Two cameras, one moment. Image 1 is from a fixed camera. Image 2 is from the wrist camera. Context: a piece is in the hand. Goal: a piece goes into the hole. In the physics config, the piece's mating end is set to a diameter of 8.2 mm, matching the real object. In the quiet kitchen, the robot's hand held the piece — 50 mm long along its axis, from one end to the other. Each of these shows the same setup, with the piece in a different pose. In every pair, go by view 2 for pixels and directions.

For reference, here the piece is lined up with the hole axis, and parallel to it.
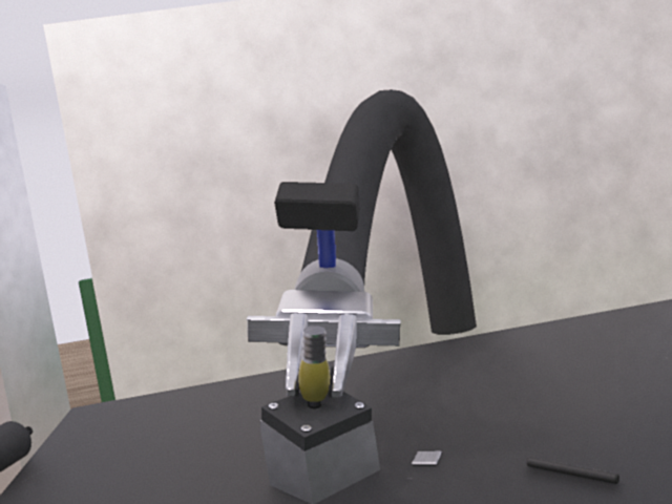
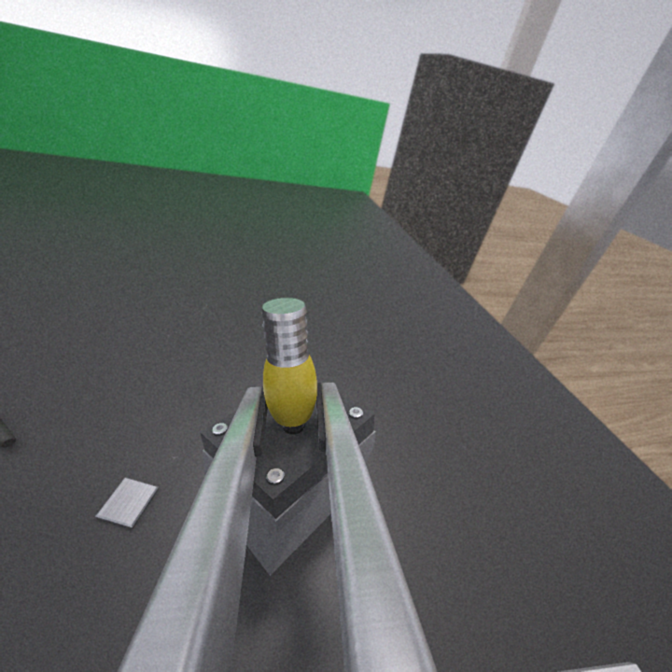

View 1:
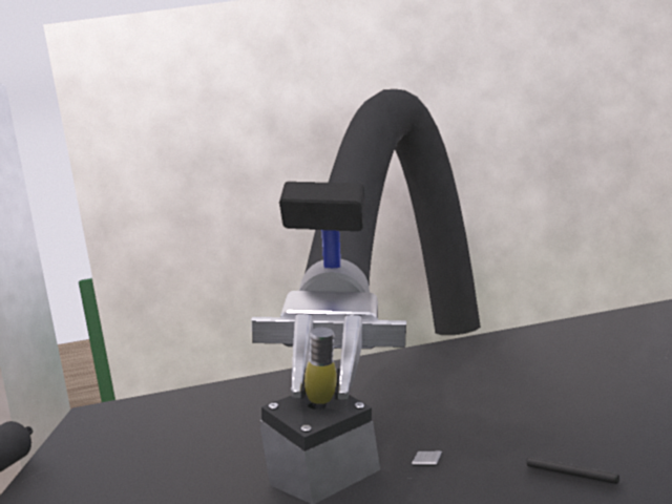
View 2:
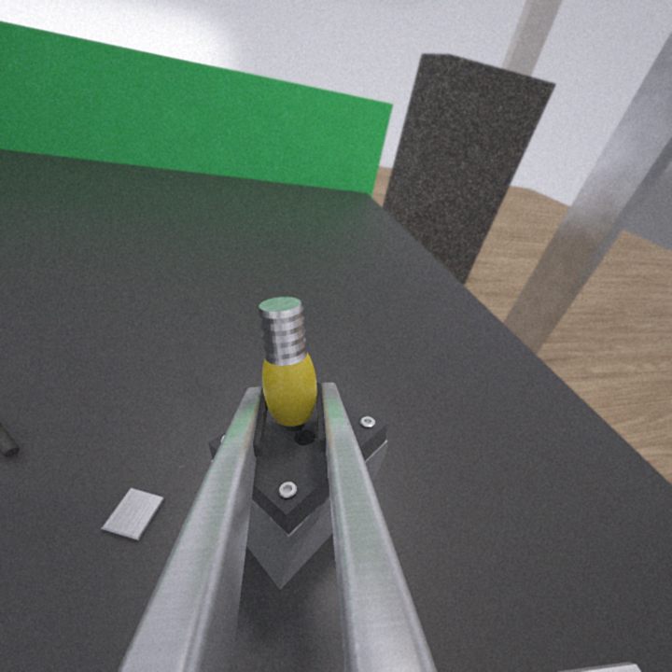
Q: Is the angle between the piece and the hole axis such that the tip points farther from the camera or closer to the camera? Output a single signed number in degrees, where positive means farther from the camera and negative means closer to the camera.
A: -1.7
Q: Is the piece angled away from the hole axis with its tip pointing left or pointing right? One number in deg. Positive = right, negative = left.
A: 1.8
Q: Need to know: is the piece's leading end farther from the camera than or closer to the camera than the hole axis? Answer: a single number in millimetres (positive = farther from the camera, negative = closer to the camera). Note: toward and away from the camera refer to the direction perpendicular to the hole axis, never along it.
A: 5
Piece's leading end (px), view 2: (294, 425)
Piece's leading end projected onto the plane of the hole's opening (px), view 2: (295, 429)
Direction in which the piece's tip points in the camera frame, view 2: [0.04, 0.90, 0.44]

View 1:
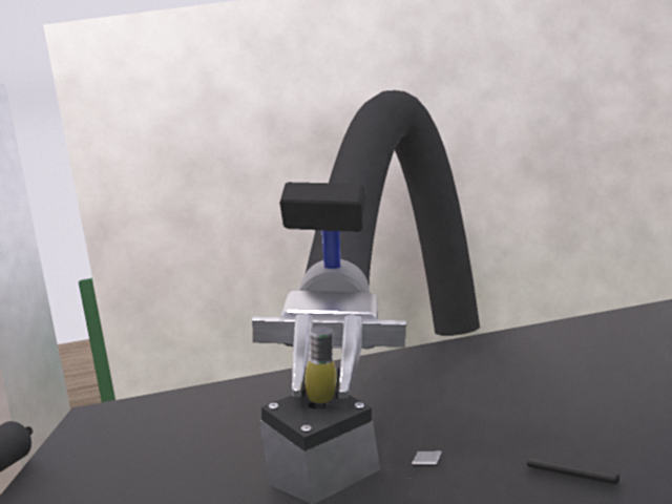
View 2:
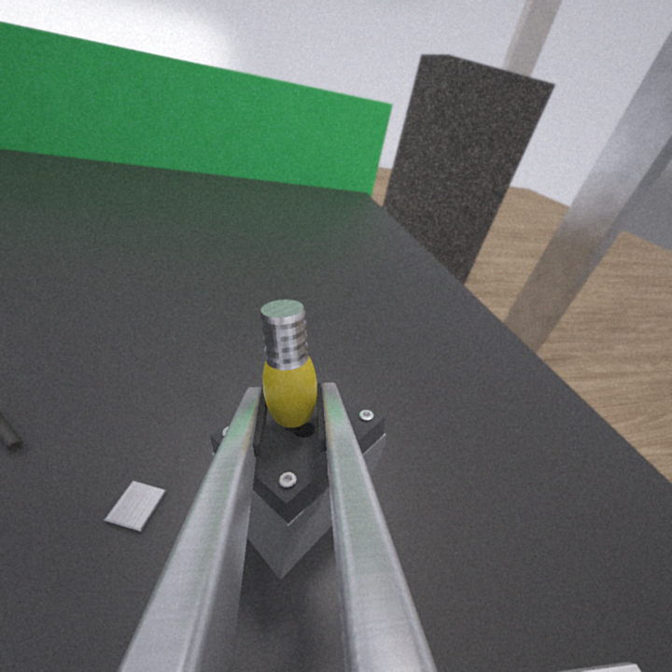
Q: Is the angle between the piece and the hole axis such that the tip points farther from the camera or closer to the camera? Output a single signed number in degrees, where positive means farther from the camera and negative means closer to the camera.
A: 2.2
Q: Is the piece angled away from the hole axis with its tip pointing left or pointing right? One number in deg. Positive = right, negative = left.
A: 0.7
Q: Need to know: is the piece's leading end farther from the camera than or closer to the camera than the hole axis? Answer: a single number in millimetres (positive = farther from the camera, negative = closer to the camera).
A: 2
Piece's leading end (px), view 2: (294, 424)
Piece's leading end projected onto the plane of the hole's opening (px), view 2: (294, 426)
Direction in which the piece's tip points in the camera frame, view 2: [0.01, 0.87, 0.49]

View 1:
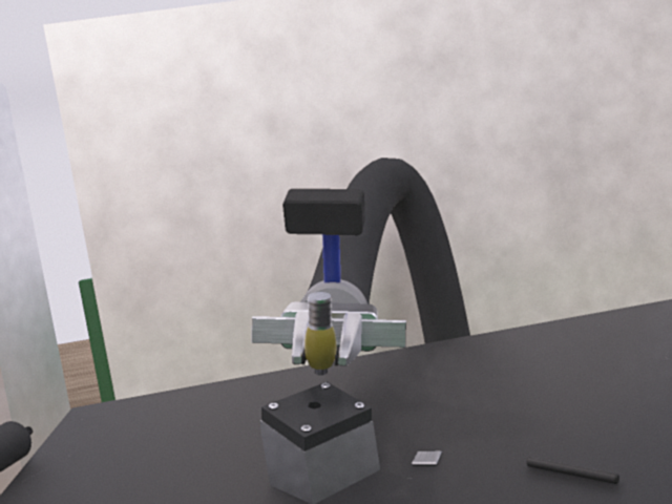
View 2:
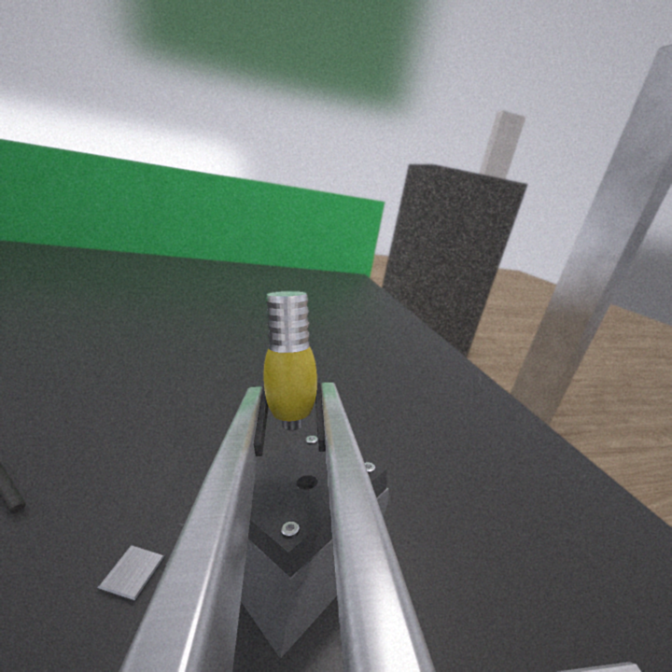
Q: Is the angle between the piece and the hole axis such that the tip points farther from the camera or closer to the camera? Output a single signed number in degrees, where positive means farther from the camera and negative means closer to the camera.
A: 0.1
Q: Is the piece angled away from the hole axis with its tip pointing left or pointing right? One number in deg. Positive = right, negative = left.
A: -1.1
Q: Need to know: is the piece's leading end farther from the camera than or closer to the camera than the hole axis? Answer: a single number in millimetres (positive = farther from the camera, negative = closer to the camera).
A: 2
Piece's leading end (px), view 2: (292, 425)
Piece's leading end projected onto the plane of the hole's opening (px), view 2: (296, 479)
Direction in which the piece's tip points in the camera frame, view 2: [0.01, 0.97, 0.24]

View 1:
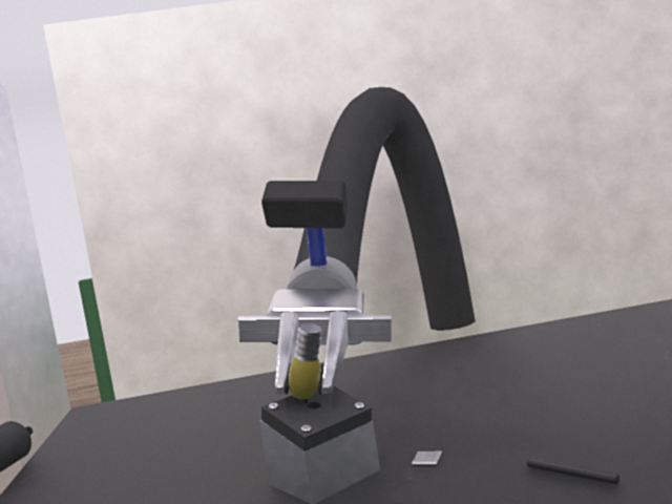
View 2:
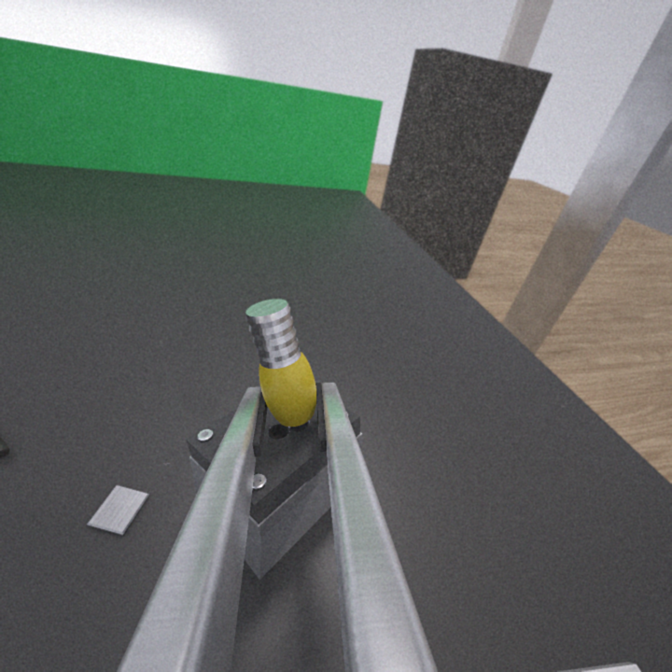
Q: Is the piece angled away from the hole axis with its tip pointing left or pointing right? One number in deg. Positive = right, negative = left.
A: 6.7
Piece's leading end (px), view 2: (299, 424)
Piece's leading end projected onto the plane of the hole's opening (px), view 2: (299, 429)
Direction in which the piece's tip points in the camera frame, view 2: [0.16, 0.87, 0.46]
